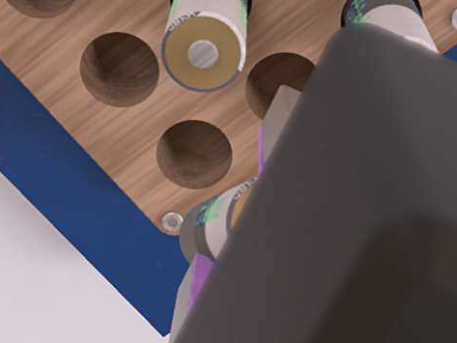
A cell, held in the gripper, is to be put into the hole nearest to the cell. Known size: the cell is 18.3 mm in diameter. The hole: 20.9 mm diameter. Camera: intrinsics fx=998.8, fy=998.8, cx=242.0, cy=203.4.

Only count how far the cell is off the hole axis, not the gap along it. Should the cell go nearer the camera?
Yes
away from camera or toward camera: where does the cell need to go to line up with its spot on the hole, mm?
toward camera, 4.4 mm
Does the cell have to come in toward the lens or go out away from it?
in
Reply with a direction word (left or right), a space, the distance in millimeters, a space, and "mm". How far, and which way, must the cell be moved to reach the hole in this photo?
left 7.8 mm
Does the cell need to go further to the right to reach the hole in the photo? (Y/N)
N
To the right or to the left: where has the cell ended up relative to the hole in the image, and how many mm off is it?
To the right, 7.8 mm
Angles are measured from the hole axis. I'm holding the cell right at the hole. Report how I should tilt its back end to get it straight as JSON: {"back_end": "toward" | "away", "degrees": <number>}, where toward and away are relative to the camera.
{"back_end": "away", "degrees": 32}
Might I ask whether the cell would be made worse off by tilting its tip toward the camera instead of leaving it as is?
No
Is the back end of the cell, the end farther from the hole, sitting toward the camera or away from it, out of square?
Toward the camera
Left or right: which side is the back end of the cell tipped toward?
Right
